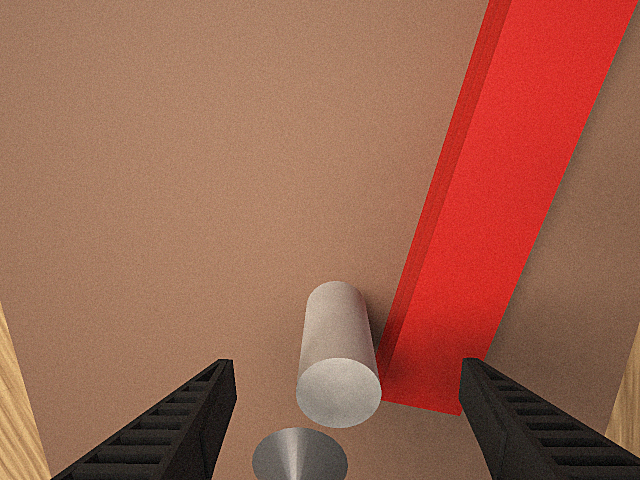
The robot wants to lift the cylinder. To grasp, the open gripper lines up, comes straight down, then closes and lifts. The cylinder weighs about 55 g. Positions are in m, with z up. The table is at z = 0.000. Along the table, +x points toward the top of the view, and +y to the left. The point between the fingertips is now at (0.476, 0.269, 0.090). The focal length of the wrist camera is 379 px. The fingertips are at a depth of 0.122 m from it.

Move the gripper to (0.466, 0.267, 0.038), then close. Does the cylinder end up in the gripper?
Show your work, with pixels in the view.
Open fingertips: (268, 323) and (425, 322)
Their height above the table: 0.038 m
Way in: clear.
The fingers overlap it by 0.031 m from their tips.
Width at the pads: 0.030 m
Once gripped, the pads press on it about 15° from head-on.
Weight: about 55 g
Center of mass: (337, 343), 0.012 m horizontally from the middle of where it's gripped
The pads can hold that.
Answer: Yes.

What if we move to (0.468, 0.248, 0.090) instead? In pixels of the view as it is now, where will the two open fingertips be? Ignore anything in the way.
(302, 402) and (524, 402)

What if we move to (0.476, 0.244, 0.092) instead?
(313, 384) and (544, 383)

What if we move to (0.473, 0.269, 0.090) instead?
(235, 387) and (458, 387)

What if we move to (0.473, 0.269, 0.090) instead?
(235, 387) and (458, 387)

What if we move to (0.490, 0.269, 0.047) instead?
(257, 284) and (430, 282)

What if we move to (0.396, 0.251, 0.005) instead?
(307, 397) and (428, 396)

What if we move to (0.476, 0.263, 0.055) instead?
(271, 322) and (448, 321)
